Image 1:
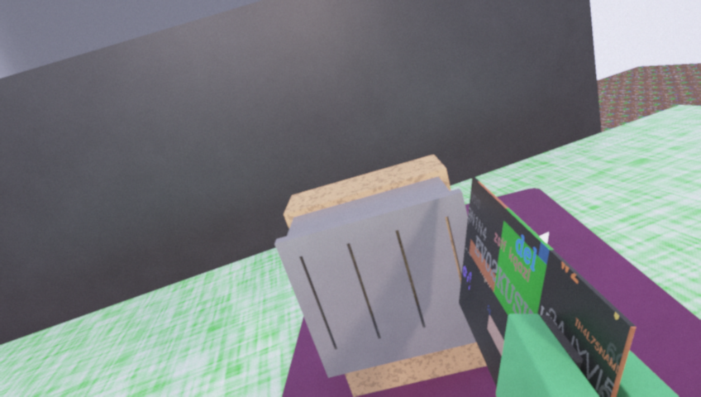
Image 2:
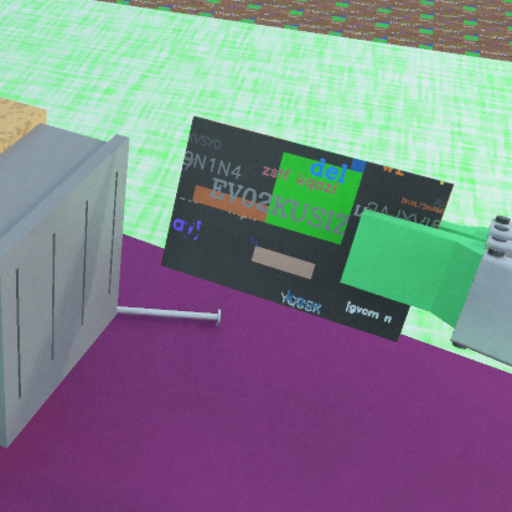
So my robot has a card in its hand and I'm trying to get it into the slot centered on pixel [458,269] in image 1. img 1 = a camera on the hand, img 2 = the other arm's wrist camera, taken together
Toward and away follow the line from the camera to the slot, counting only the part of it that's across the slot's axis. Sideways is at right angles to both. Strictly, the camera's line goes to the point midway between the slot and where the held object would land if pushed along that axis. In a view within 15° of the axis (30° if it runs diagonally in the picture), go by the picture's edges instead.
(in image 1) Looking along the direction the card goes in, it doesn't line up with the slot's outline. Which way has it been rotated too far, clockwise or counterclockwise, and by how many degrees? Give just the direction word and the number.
clockwise 17
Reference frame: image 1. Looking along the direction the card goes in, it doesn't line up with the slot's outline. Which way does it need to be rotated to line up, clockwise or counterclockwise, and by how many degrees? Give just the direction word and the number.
counterclockwise 17
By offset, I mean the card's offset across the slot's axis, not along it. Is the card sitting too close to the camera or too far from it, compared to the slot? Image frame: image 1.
Too close
